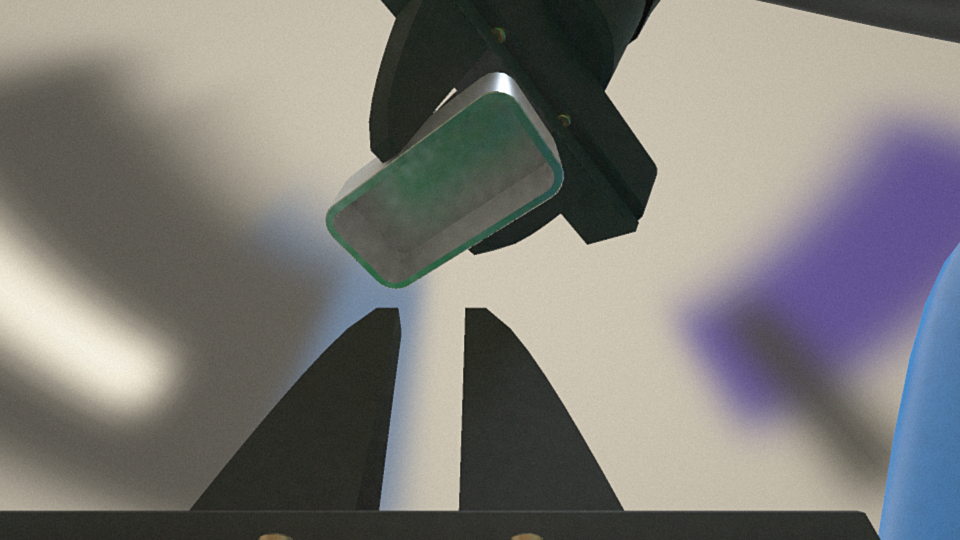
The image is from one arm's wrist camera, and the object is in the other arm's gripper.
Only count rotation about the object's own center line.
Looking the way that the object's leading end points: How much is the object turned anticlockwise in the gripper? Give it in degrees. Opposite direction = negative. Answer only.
+4
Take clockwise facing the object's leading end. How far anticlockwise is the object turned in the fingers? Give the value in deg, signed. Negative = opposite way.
-4
